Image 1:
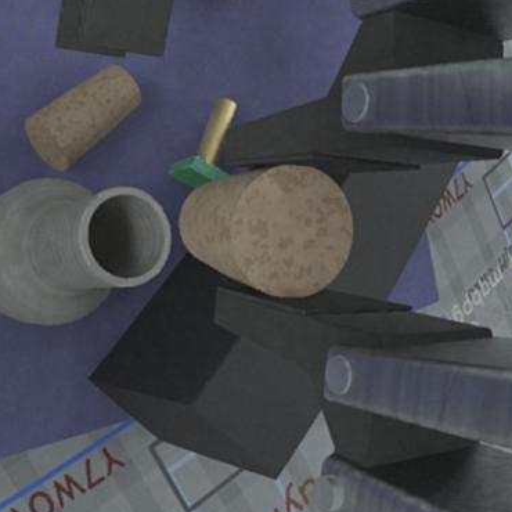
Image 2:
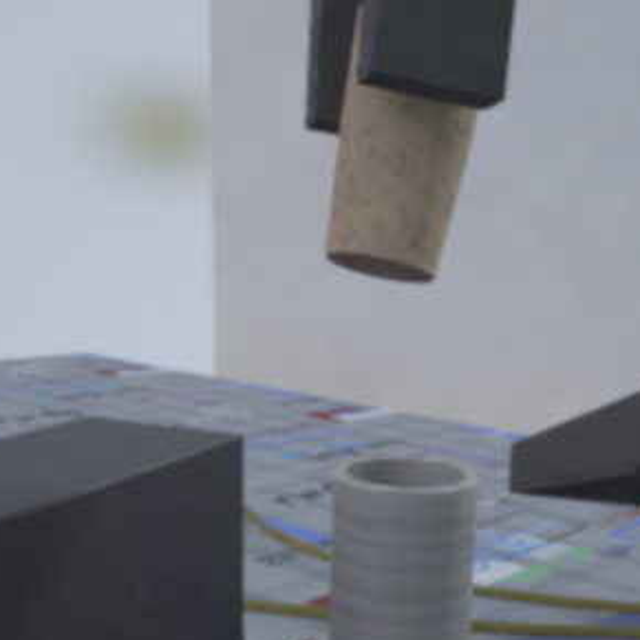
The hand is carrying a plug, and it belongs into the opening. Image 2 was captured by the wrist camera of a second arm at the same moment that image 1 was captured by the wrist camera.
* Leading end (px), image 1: (219, 222)
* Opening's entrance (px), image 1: (127, 236)
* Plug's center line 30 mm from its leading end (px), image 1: (279, 229)
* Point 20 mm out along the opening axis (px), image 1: (166, 228)
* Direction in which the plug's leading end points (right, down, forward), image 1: [-0.23, 0.04, 0.97]
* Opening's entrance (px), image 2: (406, 472)
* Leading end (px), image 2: (380, 268)
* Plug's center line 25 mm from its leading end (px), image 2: (412, 101)
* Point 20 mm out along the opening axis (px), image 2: (412, 348)
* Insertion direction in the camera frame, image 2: [-0.04, 0.96, 0.29]
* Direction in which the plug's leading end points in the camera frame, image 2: [-0.19, 0.98, 0.07]
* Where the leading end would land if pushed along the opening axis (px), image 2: (372, 474)
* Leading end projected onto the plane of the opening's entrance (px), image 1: (149, 236)
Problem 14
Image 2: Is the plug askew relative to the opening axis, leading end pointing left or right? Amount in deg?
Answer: Left, 9°
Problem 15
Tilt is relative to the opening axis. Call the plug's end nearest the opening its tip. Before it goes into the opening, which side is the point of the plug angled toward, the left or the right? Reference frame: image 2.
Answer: It's angled toward the left.
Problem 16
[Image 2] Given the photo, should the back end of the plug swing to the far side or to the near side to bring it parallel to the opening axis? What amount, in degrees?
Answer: Near side, 13°
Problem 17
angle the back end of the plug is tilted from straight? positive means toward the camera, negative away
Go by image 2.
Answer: -13°
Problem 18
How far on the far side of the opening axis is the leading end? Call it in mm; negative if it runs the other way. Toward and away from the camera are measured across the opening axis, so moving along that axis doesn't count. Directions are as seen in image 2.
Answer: -2.3
